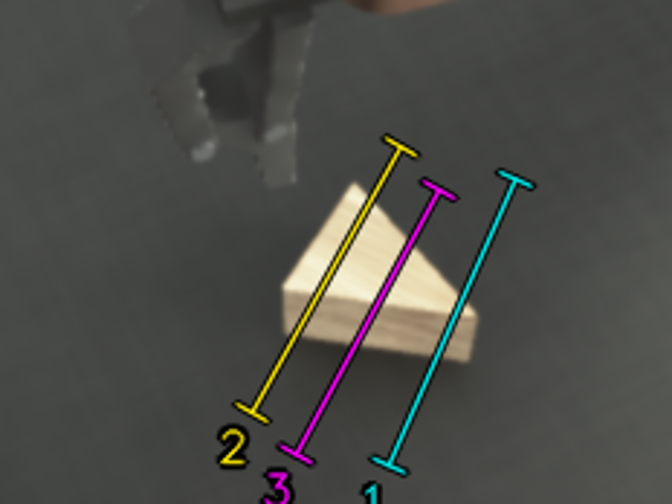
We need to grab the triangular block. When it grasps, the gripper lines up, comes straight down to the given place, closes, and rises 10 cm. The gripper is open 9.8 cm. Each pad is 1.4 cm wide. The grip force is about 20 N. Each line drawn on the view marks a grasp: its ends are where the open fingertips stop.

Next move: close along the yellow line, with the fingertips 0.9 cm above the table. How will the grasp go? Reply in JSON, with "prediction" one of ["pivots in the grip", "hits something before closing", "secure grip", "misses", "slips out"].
{"prediction": "secure grip"}
